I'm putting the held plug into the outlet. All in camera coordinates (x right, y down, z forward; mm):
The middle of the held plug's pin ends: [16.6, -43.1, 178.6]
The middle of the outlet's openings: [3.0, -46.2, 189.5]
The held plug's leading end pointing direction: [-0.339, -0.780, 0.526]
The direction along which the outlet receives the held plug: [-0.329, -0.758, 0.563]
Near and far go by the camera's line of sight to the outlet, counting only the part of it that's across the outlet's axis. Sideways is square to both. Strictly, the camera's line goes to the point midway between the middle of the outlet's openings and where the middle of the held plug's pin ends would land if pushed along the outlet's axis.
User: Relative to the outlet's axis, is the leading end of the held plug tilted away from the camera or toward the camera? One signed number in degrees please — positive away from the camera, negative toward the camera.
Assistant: -3
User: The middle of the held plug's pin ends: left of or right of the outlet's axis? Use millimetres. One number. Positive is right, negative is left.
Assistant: +11.8
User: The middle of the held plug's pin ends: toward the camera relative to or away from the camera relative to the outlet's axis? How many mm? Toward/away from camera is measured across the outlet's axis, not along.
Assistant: 2.1 mm toward
